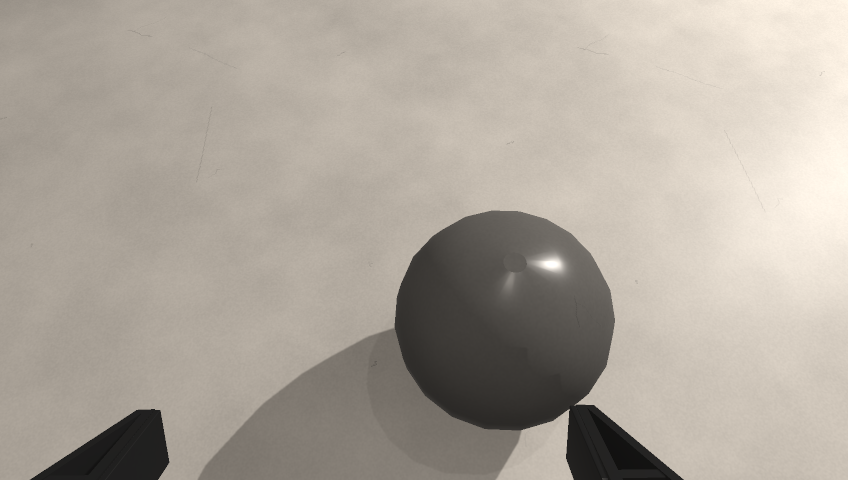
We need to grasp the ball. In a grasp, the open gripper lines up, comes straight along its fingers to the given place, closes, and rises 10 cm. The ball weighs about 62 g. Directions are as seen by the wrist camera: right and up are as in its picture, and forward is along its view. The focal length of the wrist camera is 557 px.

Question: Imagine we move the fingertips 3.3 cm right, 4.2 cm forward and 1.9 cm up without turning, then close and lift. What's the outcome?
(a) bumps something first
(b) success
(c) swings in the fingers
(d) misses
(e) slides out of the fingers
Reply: e
